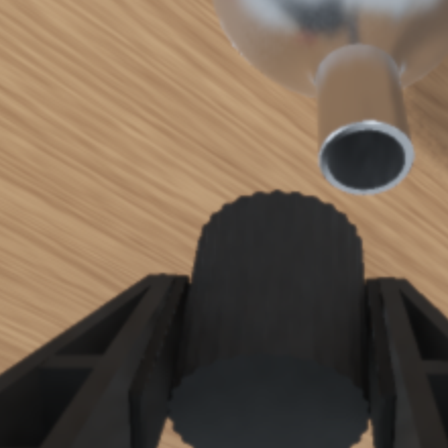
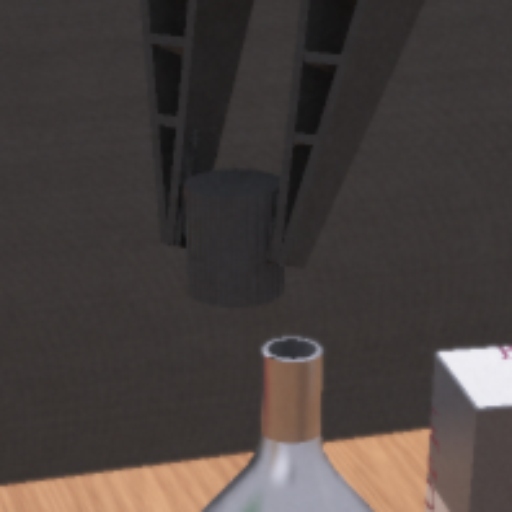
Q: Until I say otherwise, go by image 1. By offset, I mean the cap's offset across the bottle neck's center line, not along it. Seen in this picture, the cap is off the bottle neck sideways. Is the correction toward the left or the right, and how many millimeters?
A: Toward the right, 10 mm
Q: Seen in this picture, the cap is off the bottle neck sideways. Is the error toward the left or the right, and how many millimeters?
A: Toward the left, 10 mm
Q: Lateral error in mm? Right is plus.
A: -10 mm
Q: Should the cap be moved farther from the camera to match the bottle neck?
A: No
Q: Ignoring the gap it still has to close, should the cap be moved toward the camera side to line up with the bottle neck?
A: Yes
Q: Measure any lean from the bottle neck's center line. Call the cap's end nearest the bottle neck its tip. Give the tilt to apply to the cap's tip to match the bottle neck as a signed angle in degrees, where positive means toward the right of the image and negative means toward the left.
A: -2°
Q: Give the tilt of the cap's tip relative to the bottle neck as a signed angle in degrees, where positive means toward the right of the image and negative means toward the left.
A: +2°
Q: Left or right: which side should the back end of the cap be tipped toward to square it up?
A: Right
